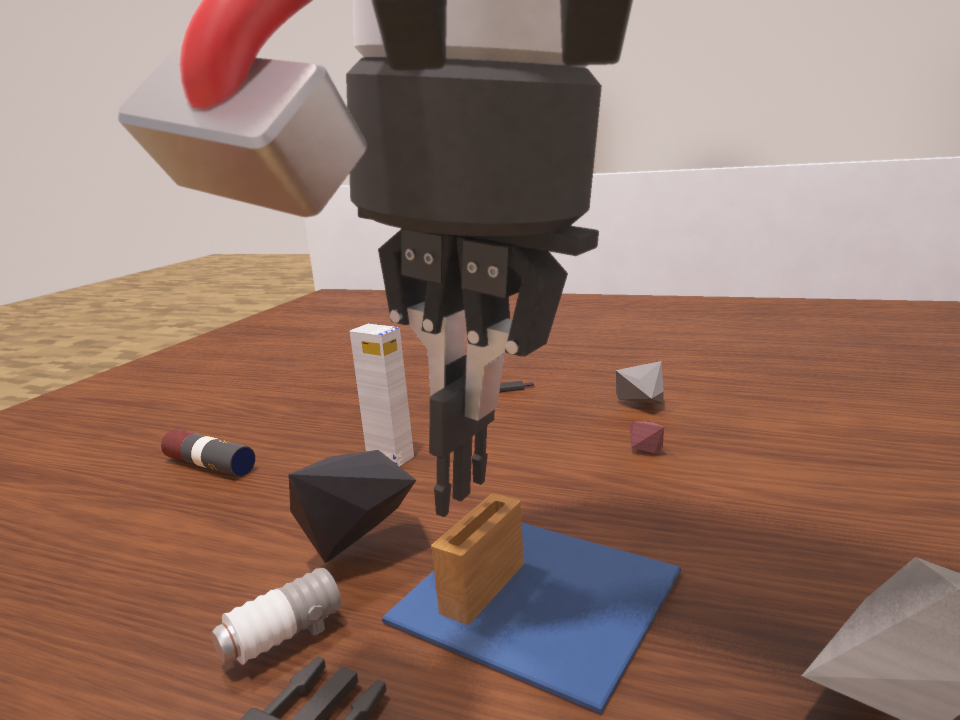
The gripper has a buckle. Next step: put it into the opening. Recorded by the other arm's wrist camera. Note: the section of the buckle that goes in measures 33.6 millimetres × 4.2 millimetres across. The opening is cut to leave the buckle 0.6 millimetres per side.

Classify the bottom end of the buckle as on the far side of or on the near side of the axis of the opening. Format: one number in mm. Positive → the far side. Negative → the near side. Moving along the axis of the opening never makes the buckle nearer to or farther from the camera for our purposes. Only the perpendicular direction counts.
3.9
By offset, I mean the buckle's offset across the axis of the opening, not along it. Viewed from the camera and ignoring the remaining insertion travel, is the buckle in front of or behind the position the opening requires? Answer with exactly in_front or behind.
behind
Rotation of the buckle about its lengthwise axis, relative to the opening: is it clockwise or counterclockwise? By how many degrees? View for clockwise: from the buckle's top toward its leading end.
2 degrees counterclockwise
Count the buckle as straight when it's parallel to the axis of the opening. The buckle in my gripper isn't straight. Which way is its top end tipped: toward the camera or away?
Toward the camera.
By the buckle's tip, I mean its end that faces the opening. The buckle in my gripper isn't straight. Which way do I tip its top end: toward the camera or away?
Away from the camera.
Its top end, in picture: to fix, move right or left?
left
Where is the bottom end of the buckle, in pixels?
[461, 497]
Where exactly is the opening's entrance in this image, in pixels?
[478, 522]
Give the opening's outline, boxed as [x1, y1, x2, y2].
[447, 500, 506, 546]
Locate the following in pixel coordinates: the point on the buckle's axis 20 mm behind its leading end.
[462, 453]
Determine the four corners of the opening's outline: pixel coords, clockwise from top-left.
[447, 542], [495, 500], [506, 503], [458, 546]
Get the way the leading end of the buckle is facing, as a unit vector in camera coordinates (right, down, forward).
[-0.04, 0.93, 0.38]
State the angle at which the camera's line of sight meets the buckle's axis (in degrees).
56
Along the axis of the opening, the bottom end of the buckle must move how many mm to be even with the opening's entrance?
9.7 mm
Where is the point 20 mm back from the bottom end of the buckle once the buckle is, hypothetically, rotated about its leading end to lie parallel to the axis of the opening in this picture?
[457, 451]
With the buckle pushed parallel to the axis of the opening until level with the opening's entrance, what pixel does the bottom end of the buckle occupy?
[463, 518]
